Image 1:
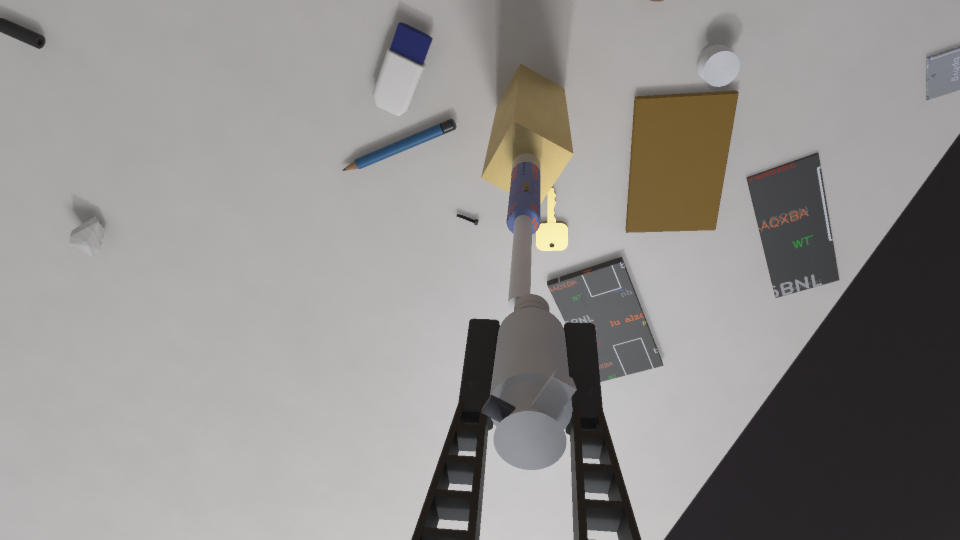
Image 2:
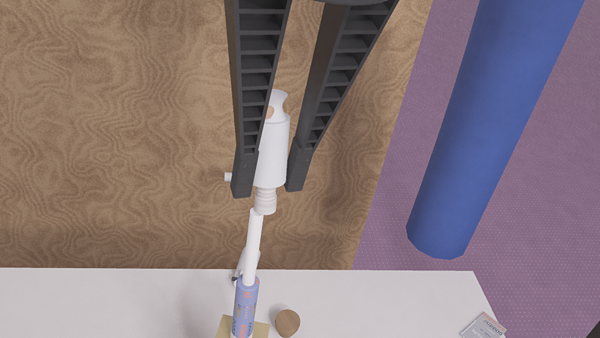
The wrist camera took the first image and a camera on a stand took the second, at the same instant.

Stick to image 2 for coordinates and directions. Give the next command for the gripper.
Swing the grasped piece's tail end 4° right and 10° closer to the camera, pivoting on its leading end. Shift the grasped piece 4.0 mm left and 0.9 mm closer to the camera. Then slide it straight on.
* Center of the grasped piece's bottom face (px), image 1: (531, 309)
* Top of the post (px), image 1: (518, 305)
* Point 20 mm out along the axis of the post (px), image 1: (516, 347)
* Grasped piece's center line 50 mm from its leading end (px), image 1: (530, 404)
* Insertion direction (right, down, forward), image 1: [0.09, -0.55, 0.83]
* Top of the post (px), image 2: (257, 211)
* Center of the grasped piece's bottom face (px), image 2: (265, 209)
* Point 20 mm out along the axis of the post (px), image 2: (260, 181)
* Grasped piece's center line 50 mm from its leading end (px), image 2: (269, 119)
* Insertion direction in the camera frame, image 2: [-0.14, 0.79, 0.60]
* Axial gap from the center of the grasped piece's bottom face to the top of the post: 1.2 mm
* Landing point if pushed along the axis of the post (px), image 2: (264, 211)
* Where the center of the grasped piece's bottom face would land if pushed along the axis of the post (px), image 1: (531, 307)
